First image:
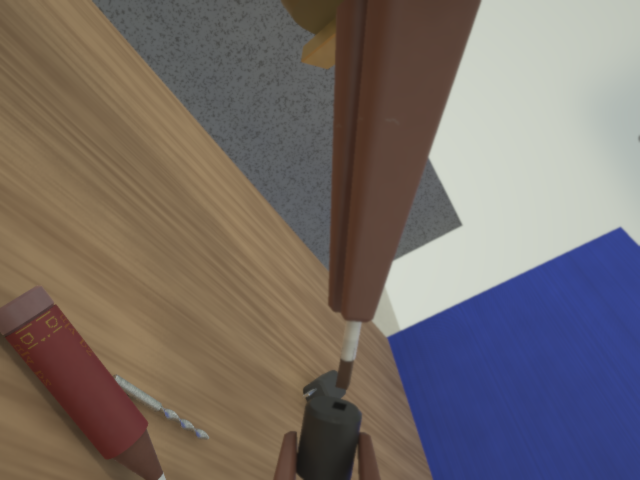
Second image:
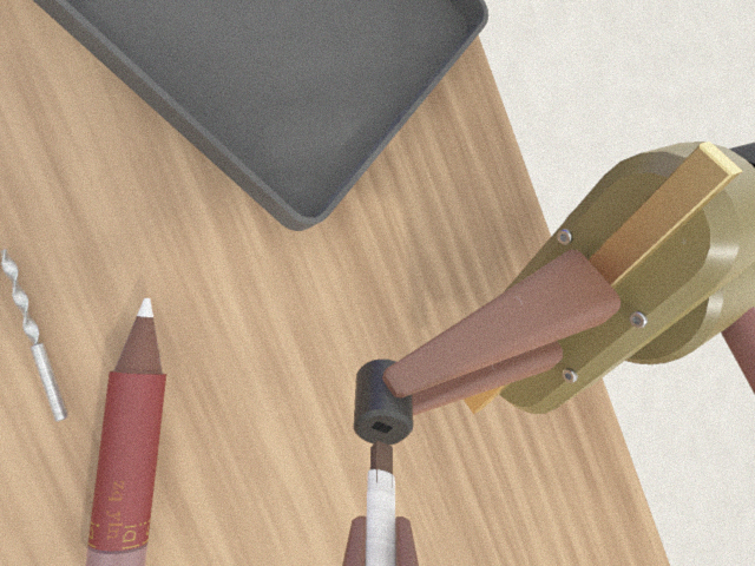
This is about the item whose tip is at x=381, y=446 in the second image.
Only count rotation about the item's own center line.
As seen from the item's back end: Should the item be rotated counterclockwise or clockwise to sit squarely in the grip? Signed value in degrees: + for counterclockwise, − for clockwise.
+31
